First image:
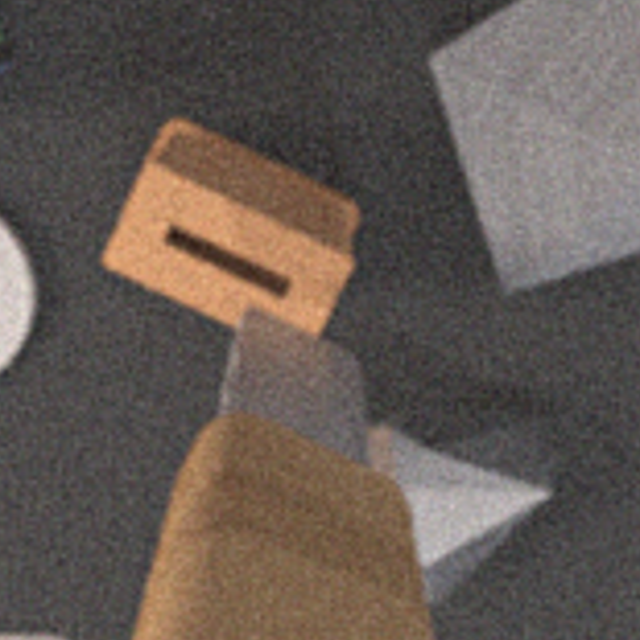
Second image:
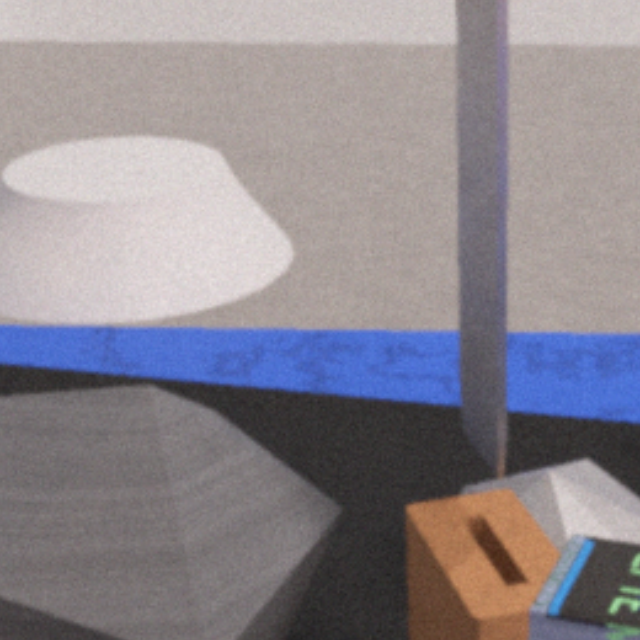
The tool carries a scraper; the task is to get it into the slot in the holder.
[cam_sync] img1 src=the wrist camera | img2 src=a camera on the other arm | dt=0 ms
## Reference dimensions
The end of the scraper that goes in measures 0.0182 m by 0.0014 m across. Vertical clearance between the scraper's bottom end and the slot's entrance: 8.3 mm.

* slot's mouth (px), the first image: (228, 261)
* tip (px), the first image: (300, 330)
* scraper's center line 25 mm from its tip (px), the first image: (298, 375)
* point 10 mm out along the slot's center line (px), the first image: (224, 275)
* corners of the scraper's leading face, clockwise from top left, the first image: (249, 302), (354, 354), (352, 358), (246, 307)
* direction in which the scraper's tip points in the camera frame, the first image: [0.00, -0.24, 0.97]
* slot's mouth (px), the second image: (494, 549)
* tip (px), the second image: (482, 454)
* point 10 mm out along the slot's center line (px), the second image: (494, 487)
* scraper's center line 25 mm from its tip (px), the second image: (482, 297)
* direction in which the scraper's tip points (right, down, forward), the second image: [0.00, 0.93, 0.38]
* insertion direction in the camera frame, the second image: [0.00, 0.93, 0.38]
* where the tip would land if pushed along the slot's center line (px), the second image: (483, 503)
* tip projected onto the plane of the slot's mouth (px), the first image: (301, 317)

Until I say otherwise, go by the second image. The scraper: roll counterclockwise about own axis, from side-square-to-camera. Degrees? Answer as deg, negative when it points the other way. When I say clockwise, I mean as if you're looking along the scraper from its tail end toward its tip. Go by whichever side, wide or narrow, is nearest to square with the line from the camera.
18

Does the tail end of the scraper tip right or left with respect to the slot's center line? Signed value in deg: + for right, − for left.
0

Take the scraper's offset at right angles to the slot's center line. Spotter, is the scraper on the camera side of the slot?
No
